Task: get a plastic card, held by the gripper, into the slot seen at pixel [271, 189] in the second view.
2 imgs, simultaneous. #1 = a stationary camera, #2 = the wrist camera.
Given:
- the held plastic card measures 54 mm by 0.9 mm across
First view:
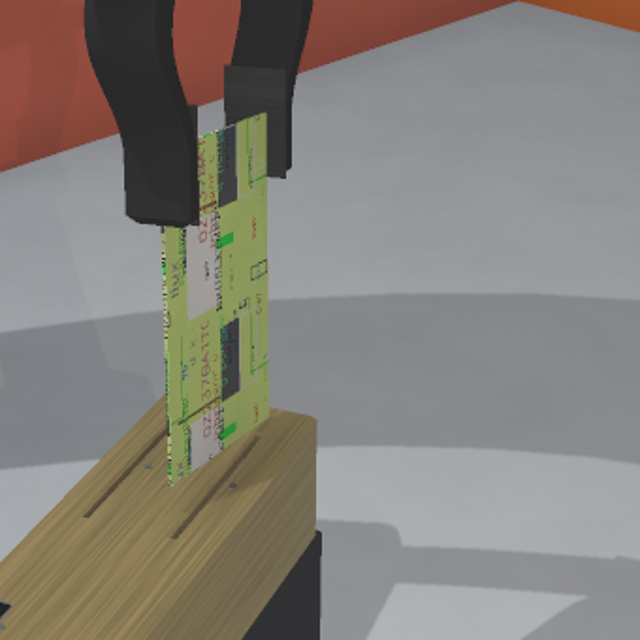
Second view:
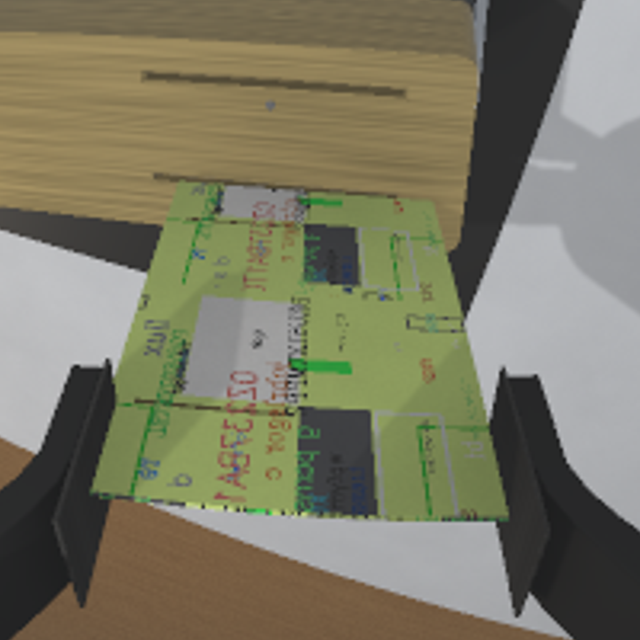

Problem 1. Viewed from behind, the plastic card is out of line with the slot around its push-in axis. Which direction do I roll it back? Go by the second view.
Counterclockwise
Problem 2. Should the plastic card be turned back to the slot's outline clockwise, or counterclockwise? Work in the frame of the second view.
counterclockwise
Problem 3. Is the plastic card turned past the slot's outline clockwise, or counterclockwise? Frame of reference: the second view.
clockwise
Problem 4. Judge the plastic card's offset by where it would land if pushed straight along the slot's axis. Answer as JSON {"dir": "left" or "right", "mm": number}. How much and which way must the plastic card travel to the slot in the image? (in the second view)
{"dir": "left", "mm": 7.2}
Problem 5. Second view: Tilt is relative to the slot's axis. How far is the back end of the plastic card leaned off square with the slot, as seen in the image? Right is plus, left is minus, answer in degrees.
7°
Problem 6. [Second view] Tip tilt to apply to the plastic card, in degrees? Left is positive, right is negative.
-7°
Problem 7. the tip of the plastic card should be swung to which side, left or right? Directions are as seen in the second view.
right
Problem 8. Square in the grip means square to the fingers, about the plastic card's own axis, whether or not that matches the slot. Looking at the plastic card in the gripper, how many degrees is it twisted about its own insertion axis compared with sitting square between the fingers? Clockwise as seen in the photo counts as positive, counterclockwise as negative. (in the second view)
4°
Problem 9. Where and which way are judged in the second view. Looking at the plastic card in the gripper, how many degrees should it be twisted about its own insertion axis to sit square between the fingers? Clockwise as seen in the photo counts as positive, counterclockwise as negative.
-4°
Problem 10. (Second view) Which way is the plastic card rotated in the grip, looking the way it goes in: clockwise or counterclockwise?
clockwise
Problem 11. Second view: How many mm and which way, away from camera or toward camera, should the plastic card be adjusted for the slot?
5.0 mm away from the camera.
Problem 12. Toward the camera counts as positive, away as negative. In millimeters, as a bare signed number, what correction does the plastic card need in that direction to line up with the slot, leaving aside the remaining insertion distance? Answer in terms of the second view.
-5.0
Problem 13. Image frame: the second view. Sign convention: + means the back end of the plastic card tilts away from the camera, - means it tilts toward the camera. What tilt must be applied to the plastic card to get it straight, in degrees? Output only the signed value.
+6
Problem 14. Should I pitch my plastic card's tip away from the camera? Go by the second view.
No.
